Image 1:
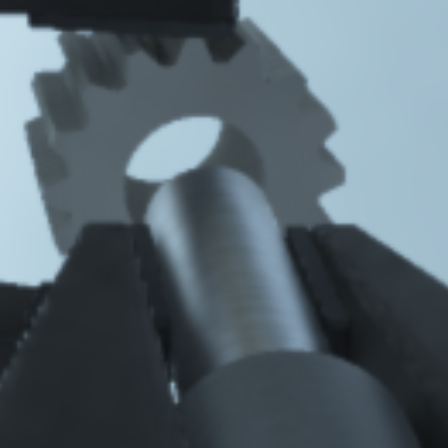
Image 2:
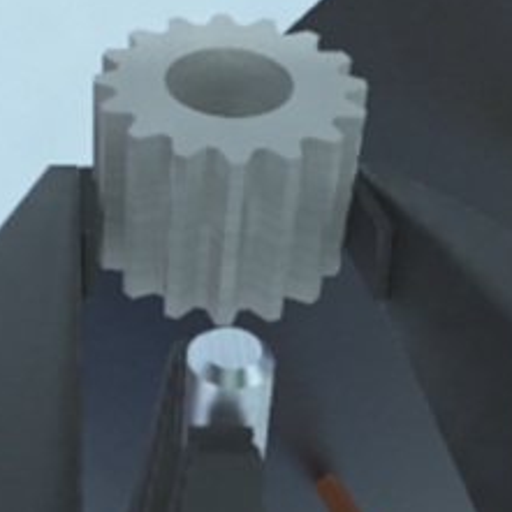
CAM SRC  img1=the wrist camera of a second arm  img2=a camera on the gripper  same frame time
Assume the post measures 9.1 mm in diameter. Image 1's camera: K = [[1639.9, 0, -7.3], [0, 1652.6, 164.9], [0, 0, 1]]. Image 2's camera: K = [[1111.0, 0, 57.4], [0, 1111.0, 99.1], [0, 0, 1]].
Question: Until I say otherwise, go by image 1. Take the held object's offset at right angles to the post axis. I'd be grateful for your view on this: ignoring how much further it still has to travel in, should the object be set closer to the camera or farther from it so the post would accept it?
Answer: closer
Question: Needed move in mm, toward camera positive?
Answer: 2 mm
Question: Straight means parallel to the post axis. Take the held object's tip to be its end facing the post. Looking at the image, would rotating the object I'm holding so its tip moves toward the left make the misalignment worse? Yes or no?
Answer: No
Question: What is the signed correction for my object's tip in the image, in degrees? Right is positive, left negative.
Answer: -4°
